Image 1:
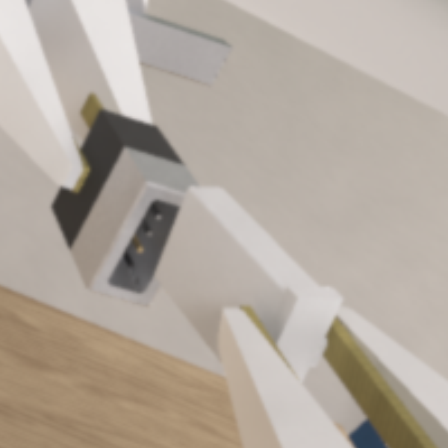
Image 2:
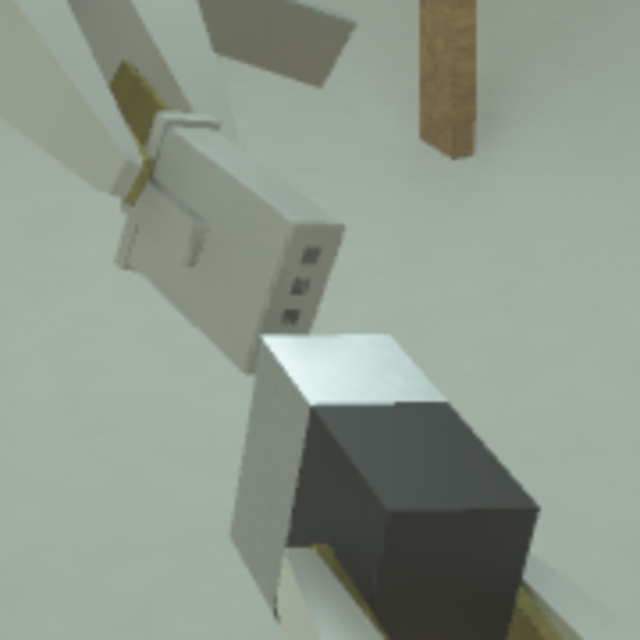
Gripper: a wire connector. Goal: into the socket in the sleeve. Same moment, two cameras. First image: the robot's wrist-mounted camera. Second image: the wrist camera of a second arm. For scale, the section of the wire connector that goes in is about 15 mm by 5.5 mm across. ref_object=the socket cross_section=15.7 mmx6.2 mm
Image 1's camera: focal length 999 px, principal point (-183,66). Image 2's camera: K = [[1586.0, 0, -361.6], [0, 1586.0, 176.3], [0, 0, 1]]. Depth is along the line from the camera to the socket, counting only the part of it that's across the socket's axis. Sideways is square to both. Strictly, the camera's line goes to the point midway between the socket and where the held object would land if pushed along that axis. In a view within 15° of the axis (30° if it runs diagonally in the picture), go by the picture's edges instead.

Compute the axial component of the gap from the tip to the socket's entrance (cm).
0.83
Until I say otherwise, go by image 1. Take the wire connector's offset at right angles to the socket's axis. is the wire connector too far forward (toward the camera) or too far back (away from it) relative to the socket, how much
too far forward, 6.0 mm
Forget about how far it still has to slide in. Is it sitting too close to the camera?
Yes
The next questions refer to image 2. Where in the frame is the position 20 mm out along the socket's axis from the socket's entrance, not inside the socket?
(223,318)
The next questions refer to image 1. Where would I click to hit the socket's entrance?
(148,247)
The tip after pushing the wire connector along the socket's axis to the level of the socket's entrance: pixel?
(166,200)
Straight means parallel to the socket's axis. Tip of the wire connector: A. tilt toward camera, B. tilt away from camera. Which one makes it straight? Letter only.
B
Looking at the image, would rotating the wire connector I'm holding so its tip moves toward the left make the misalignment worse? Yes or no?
Yes
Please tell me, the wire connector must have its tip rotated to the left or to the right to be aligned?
To the right.
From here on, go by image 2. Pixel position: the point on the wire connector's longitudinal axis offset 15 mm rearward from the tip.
(207,227)
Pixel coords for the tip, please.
(295,302)
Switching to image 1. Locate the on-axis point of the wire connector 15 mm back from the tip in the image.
(249,304)
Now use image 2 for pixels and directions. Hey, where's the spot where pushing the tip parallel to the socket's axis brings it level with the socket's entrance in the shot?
(334,351)
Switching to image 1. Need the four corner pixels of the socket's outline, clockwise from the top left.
(153,198), (191,210), (143,294), (105,284)
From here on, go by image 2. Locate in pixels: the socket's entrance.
(304,435)
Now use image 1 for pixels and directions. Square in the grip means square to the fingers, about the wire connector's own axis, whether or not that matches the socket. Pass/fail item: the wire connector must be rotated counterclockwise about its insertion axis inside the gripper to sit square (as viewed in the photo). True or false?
True
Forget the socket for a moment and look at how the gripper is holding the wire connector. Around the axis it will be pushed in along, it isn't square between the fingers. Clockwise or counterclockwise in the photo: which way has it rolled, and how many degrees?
clockwise, 10.8 degrees
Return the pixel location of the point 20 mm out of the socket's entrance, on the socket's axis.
(198,336)
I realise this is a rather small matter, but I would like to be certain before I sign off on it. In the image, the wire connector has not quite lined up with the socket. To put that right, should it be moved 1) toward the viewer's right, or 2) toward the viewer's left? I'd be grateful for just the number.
2
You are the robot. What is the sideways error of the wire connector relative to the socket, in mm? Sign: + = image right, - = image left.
+5.7 mm
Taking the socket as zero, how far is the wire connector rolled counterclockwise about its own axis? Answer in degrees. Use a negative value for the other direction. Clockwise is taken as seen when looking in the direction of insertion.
9.4
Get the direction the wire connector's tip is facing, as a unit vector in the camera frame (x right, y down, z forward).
[-0.19, -0.45, 0.87]
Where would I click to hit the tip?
(187,232)
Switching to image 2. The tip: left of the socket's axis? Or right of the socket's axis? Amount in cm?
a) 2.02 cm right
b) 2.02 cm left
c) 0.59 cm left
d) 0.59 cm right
d
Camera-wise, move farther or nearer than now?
Farther
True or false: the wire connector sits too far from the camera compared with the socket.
False
